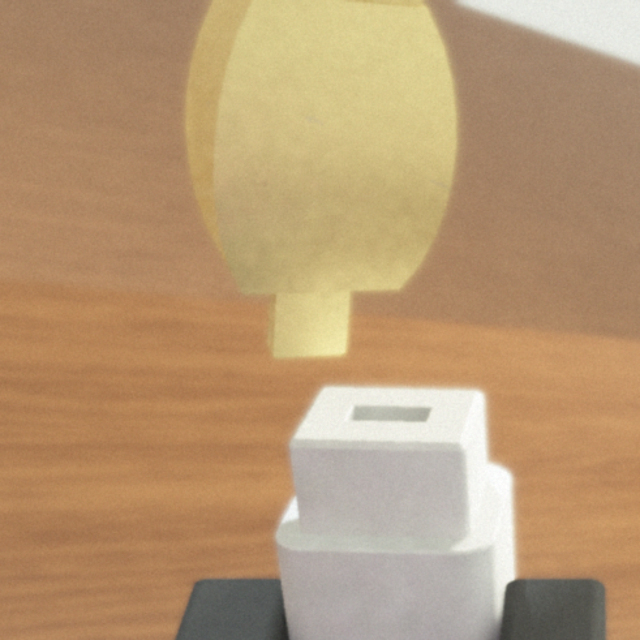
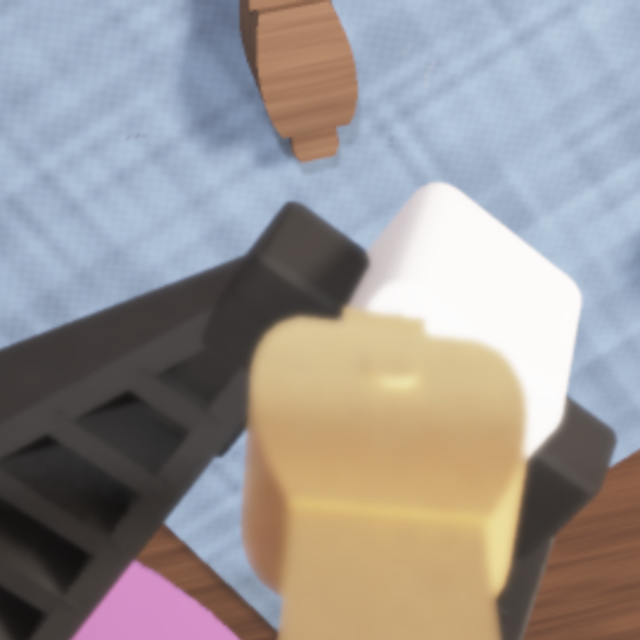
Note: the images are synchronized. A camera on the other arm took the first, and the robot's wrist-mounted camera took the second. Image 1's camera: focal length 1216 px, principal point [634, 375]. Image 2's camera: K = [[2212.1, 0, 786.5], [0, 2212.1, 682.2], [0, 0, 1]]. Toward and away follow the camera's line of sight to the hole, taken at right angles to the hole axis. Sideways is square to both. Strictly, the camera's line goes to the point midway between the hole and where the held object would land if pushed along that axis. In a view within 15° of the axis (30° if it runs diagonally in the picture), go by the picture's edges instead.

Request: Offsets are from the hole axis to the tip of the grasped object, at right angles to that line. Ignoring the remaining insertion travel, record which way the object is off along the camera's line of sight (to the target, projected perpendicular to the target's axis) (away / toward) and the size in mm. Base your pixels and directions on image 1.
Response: Away, 7.2 mm
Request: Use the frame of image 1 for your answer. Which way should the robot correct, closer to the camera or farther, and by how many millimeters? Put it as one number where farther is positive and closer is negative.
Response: -7.2 mm
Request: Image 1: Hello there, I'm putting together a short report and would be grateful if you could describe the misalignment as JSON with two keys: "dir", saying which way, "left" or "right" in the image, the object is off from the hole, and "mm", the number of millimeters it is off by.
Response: {"dir": "left", "mm": 4.7}
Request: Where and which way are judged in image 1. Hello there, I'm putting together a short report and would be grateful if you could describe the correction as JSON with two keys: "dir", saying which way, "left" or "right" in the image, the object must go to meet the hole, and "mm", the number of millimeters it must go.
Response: {"dir": "right", "mm": 4.7}
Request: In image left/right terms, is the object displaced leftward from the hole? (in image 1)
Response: Yes
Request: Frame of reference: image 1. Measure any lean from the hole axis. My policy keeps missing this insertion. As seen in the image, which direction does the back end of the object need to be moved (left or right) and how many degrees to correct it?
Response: Left, 9 degrees
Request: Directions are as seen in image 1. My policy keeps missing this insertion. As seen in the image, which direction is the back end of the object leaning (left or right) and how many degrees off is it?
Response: Right, 9 degrees
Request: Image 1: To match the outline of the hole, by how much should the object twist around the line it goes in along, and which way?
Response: Clockwise, 30°.
